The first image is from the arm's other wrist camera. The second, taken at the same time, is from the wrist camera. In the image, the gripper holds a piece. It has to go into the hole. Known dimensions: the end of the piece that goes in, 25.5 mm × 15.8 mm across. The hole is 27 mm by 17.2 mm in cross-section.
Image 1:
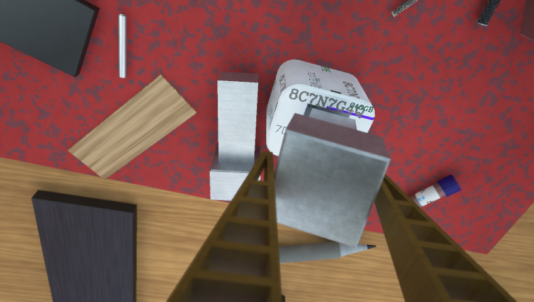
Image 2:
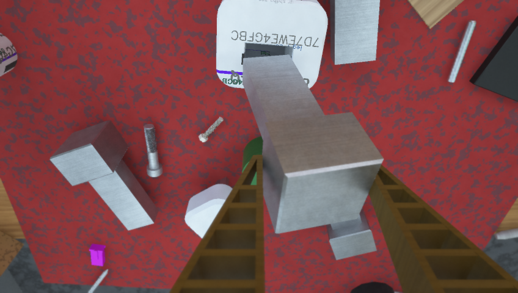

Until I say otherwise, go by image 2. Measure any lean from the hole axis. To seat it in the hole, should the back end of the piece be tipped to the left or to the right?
left

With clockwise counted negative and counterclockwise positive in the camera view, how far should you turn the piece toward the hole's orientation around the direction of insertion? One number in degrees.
-3°

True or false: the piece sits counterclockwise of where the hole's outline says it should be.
True.

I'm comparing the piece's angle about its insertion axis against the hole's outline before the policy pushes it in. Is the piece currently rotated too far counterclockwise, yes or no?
Yes.

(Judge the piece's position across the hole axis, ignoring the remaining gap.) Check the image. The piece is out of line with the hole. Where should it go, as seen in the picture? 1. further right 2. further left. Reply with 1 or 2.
1

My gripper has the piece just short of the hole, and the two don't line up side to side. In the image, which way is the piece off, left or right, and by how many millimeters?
Left, 1.5 mm

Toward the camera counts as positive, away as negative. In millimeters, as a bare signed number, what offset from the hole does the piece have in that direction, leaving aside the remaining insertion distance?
-1.9

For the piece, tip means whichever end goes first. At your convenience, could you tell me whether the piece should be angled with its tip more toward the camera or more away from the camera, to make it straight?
Away

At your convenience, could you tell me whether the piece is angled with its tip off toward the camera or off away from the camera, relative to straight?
Toward

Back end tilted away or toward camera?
away

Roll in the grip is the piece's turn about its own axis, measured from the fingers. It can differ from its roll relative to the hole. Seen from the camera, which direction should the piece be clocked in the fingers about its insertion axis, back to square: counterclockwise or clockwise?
counterclockwise

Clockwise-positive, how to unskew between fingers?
-3°
